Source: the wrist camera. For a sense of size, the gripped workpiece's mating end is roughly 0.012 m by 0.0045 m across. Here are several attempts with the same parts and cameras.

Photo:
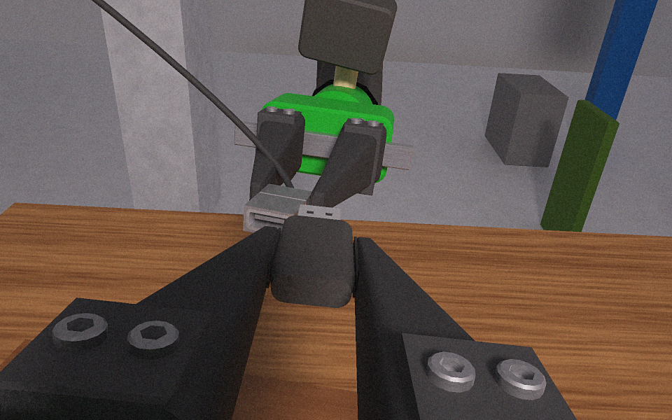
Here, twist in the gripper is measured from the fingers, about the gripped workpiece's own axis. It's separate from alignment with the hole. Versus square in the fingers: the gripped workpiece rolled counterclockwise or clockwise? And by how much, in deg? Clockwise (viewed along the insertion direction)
counterclockwise, 0.2°
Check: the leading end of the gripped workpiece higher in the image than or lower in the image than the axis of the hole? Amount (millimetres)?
higher, 5.7 mm
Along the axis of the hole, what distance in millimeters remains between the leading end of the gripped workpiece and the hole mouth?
3.6 mm

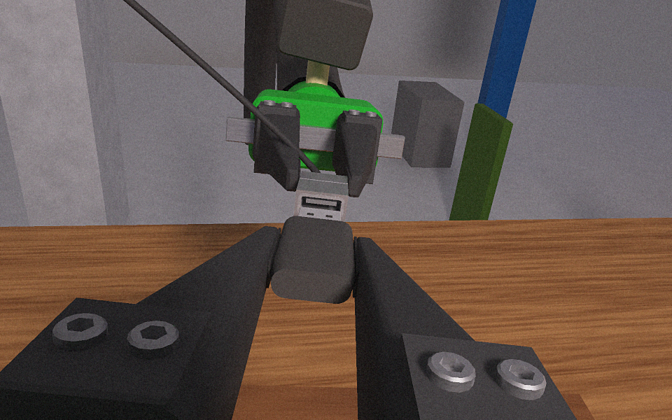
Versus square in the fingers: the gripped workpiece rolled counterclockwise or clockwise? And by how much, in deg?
0.0°
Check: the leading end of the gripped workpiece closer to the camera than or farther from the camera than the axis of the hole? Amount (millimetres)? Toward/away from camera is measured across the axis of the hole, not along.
0.0 mm
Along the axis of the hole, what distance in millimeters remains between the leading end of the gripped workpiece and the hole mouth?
9.5 mm

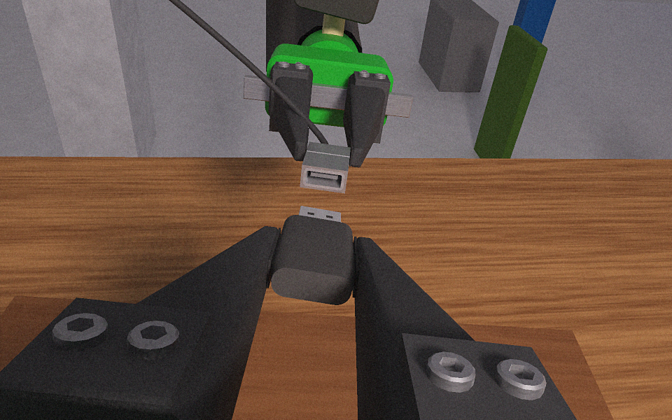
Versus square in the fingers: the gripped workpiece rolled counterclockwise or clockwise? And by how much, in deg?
clockwise, 3.2°
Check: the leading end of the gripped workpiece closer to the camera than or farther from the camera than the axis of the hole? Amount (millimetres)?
closer, 2.6 mm
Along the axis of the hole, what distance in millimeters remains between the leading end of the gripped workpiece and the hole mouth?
31.3 mm

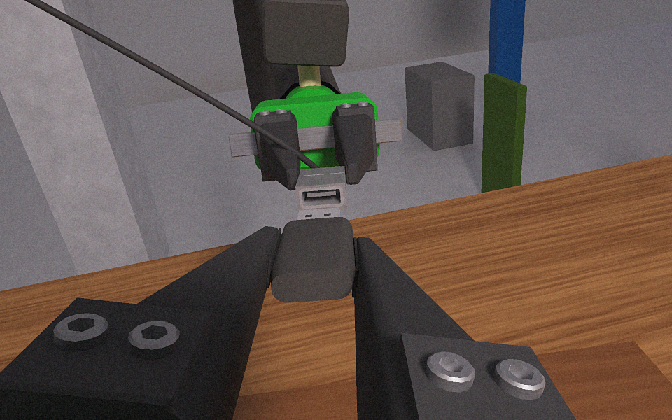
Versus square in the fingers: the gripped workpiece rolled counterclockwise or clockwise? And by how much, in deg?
counterclockwise, 11.6°
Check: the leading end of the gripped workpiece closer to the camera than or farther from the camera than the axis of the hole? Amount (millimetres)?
farther, 0.1 mm
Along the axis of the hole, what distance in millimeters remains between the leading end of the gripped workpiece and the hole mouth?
17.8 mm
